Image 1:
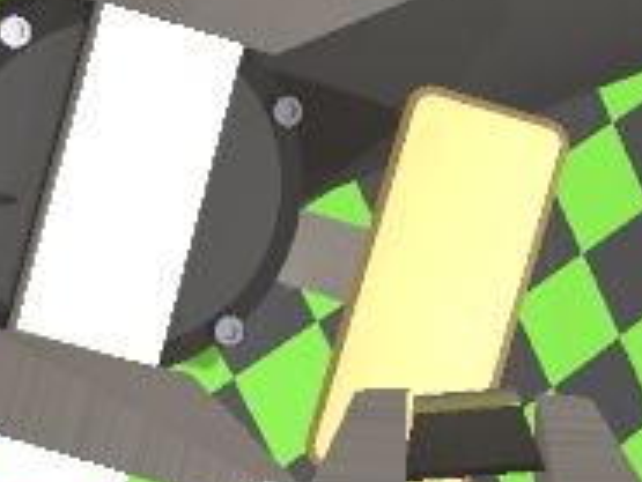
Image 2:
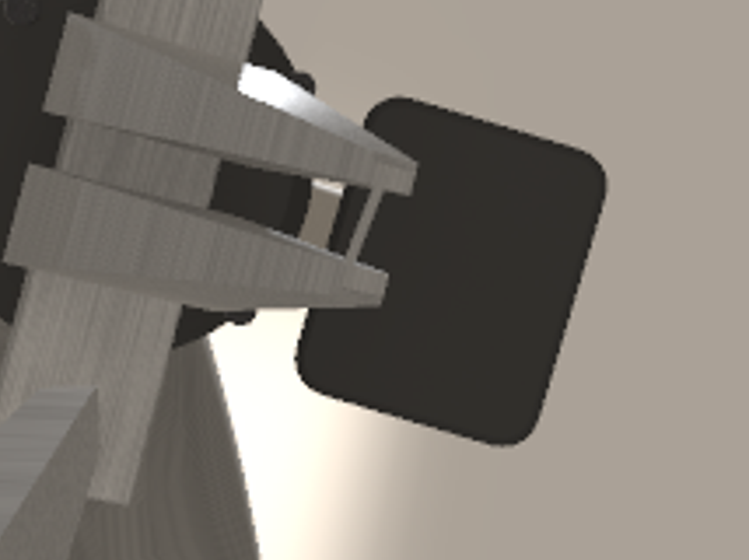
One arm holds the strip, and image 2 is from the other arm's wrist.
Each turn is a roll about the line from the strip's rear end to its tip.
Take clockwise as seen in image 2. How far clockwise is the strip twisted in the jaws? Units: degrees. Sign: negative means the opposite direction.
7
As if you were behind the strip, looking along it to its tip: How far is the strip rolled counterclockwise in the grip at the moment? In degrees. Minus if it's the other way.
7
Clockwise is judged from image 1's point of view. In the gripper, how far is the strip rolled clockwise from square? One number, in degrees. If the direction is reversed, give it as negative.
-7
